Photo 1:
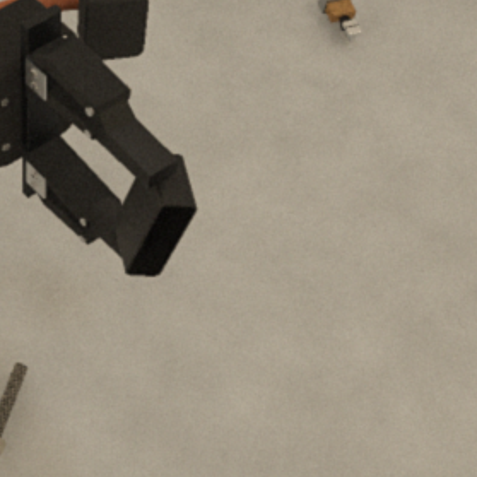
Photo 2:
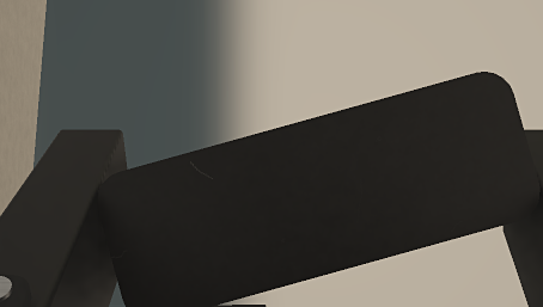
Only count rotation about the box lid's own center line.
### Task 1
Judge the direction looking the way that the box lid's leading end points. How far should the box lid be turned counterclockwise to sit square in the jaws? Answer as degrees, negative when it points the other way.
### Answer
-16
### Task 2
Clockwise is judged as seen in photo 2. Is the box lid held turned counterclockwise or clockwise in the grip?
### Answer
Counterclockwise
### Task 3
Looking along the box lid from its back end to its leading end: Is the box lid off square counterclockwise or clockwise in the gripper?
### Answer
Counterclockwise
